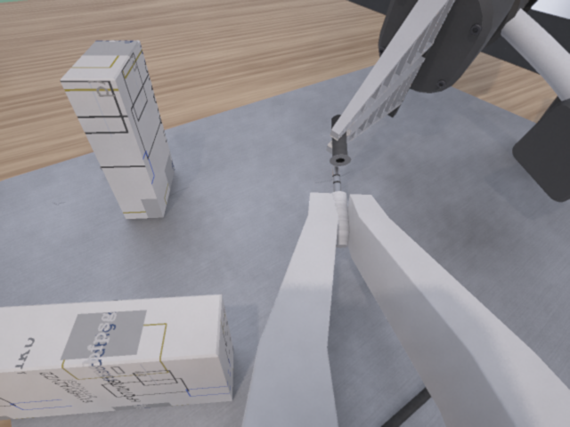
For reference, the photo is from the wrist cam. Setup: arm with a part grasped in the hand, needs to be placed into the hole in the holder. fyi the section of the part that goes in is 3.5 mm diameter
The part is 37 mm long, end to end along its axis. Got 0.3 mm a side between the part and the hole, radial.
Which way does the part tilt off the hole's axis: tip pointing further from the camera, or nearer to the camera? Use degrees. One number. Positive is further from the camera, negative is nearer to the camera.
-1
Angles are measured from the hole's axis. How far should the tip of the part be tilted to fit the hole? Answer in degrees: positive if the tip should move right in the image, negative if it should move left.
+2°
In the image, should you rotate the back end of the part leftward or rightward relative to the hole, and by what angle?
Leftward, 2°
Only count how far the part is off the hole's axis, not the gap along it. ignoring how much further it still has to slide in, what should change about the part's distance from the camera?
make it closer
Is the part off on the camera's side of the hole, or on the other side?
the other side
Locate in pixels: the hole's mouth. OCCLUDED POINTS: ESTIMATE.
(340, 160)
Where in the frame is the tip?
(335, 167)
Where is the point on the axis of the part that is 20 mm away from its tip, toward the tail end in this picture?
(338, 207)
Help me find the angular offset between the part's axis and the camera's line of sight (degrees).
60
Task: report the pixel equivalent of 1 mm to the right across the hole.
2.3
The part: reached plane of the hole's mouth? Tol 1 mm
yes
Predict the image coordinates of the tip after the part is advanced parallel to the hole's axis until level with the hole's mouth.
(335, 167)
